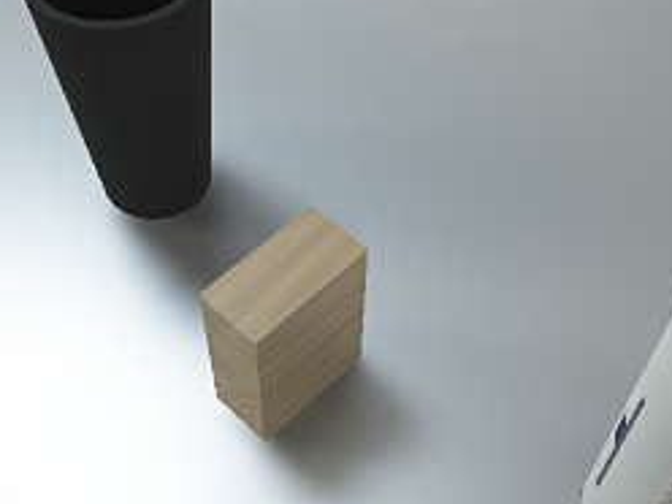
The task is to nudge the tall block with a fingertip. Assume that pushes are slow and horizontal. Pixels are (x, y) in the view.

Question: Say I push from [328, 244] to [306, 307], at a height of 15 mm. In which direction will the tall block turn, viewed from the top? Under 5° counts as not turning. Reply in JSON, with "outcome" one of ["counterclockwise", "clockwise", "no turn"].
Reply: {"outcome": "no turn"}
